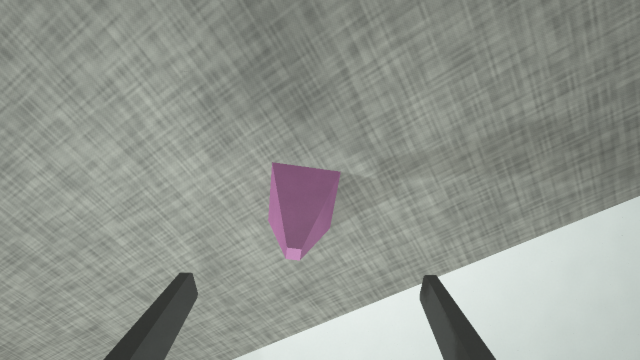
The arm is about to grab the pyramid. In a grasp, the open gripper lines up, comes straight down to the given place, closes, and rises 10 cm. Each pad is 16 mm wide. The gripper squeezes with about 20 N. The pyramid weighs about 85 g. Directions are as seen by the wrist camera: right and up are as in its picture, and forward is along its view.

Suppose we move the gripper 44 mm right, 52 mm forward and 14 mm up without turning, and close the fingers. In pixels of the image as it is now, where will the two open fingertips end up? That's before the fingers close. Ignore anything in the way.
(298, 230) and (454, 232)

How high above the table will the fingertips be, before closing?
51 mm

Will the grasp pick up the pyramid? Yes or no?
No

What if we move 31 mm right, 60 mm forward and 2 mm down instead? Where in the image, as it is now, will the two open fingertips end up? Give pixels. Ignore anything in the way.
(281, 250) and (429, 252)

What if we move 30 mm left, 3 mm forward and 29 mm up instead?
(137, 221) and (356, 223)

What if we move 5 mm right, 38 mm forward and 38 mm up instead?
(234, 196) and (404, 197)

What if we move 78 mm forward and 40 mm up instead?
(245, 190) and (380, 191)

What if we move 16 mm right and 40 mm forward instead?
(253, 256) and (421, 257)

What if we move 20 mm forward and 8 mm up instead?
(213, 253) and (406, 255)
